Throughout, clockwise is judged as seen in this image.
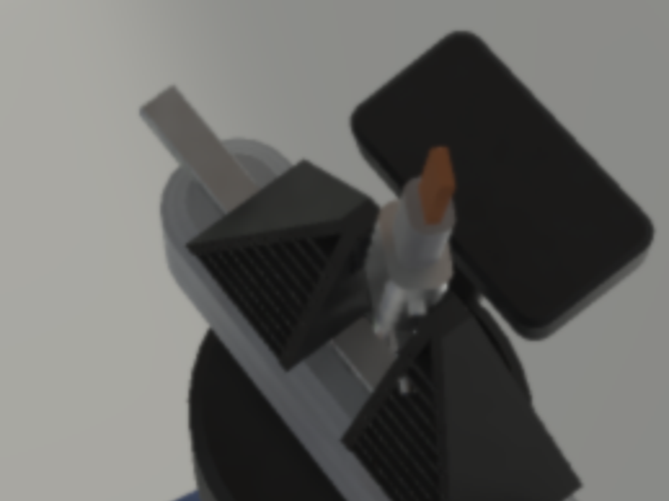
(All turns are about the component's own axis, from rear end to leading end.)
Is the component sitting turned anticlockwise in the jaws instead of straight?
no
